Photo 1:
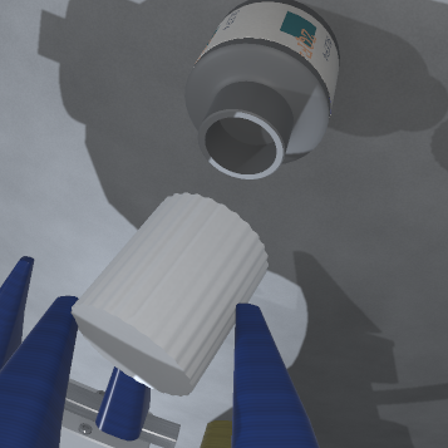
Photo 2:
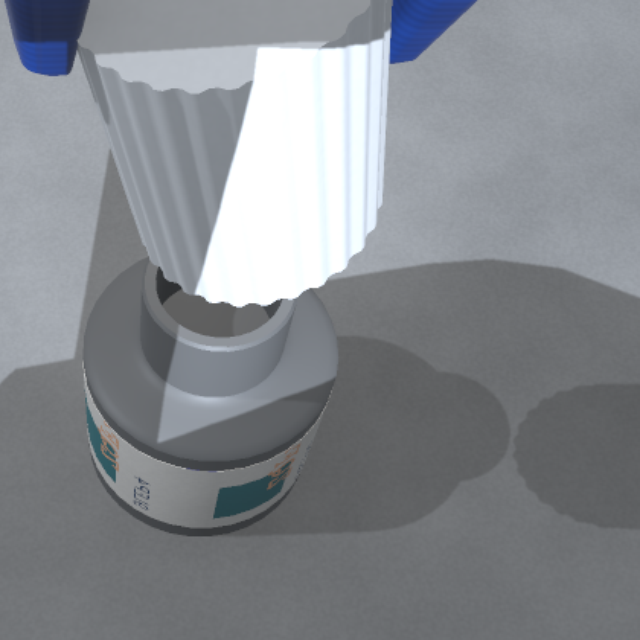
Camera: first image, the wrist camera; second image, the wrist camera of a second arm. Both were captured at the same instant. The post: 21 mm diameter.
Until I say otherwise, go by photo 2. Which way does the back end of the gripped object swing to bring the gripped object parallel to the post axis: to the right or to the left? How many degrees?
12 degrees right

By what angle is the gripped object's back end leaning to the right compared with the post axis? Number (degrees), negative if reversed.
-12
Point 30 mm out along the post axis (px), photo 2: (246, 104)
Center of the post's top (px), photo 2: (220, 282)
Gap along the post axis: 23.4 mm
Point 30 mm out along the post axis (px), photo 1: (202, 244)

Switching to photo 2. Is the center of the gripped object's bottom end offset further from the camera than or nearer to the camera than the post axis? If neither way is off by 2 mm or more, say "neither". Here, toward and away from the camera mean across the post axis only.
Nearer

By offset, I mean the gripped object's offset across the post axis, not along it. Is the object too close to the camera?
Yes.

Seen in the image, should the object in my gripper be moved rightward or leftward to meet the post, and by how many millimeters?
Leftward, 2.7 mm

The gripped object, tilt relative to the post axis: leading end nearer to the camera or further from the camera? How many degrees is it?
6 degrees further

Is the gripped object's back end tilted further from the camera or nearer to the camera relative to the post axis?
Nearer
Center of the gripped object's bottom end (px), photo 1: (211, 241)
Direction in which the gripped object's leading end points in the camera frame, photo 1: [0.44, -0.53, 0.73]
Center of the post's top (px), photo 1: (240, 147)
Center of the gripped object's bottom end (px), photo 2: (256, 199)
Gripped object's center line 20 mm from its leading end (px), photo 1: (160, 311)
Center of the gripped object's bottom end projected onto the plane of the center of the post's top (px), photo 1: (239, 168)
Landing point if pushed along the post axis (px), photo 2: (233, 324)
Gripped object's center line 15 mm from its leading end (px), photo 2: (242, 99)
